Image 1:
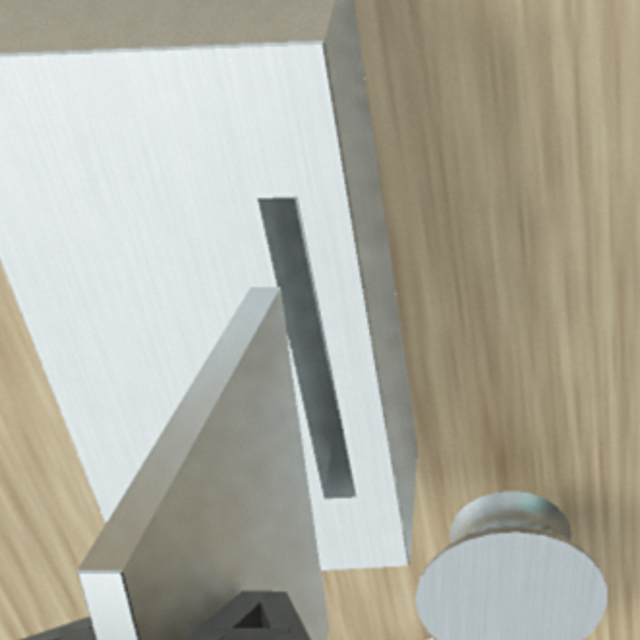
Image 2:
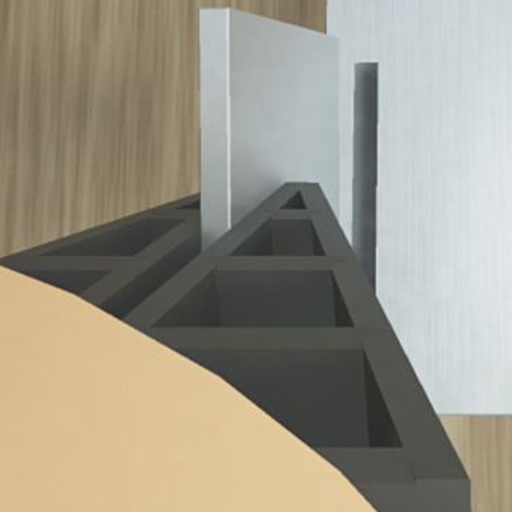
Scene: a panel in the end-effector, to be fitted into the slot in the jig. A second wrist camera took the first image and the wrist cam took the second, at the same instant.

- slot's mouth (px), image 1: [312, 363]
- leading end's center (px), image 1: [293, 473]
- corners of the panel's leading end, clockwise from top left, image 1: [250, 286], [280, 286], [329, 628], [304, 628]
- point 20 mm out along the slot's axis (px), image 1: [295, 456]
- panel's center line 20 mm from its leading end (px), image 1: [256, 567]
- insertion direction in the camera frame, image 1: [-0.06, -0.67, 0.74]
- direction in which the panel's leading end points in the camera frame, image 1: [0.00, -0.53, 0.85]
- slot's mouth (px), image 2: [364, 185]
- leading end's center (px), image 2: [329, 178]
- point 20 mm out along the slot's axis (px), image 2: [336, 178]
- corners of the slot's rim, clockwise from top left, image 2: [354, 62], [378, 61], [375, 315], [350, 315]
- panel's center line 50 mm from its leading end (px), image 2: [229, 222]
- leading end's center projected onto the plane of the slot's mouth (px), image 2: [363, 187]
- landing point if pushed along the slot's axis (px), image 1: [314, 362]

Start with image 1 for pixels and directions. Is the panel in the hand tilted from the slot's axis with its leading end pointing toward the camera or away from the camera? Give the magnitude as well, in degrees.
away, 8.8°

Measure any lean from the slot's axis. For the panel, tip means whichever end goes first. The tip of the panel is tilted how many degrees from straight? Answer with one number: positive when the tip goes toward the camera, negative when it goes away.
-8.8°

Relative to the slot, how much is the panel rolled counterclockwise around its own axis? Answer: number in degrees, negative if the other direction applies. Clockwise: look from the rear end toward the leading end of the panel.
-1.3

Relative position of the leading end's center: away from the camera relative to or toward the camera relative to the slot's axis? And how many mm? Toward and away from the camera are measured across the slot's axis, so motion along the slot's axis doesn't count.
toward, 0.3 mm
